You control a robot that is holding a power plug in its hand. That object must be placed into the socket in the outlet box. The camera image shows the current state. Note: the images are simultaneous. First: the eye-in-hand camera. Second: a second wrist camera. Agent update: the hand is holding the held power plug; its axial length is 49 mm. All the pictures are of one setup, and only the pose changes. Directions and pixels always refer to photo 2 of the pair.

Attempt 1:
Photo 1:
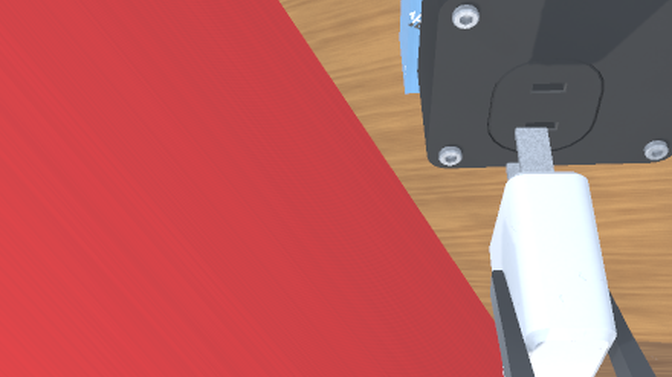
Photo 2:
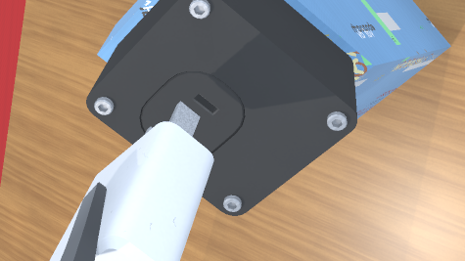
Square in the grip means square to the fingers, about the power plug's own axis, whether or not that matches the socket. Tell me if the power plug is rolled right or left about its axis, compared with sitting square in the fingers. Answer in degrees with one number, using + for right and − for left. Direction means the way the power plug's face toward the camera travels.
0

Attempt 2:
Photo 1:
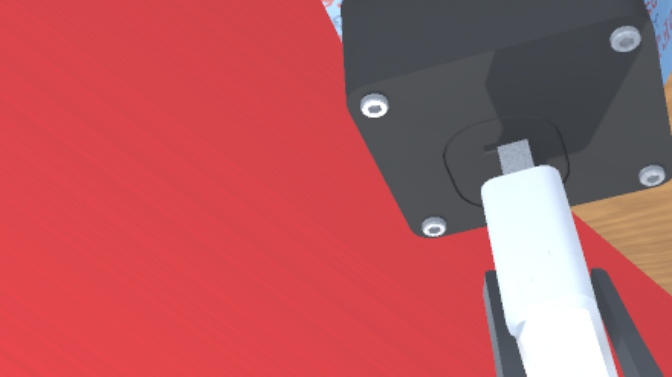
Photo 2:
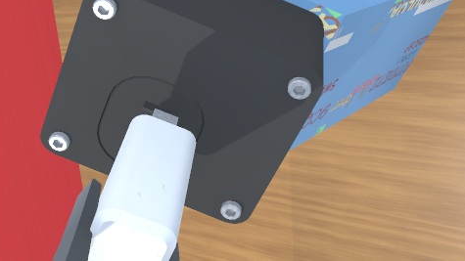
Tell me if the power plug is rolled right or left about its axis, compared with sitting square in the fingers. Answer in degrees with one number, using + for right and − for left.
-20

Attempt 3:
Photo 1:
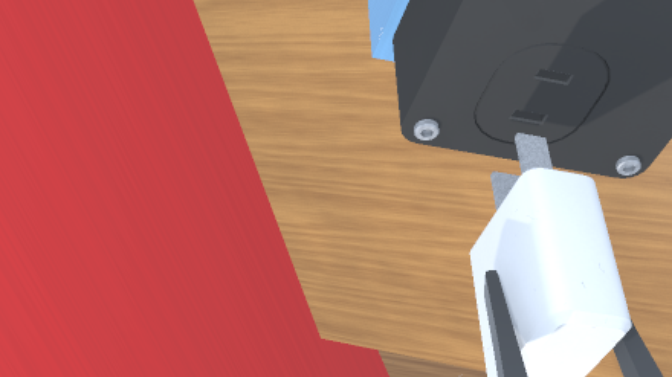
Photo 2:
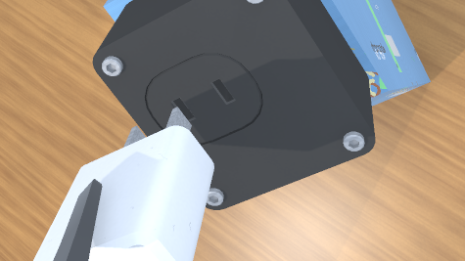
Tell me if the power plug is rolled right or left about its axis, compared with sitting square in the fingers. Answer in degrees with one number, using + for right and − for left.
16
